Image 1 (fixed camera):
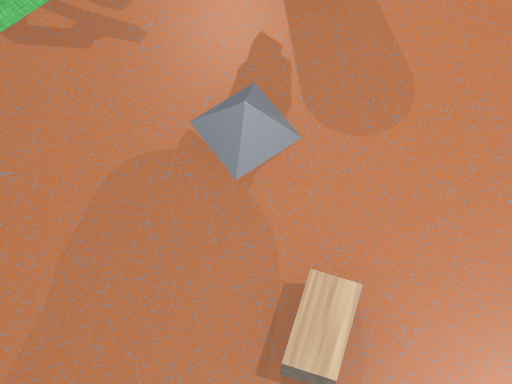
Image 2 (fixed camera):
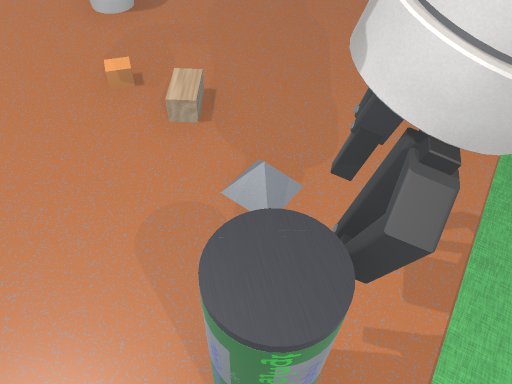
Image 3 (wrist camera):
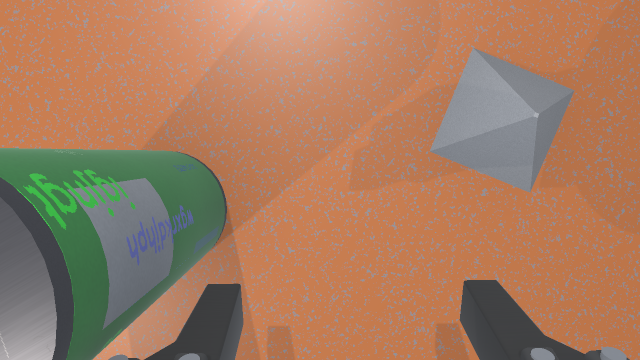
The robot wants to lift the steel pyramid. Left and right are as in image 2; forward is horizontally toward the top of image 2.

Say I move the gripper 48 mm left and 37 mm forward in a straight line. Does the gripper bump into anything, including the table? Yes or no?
Yes
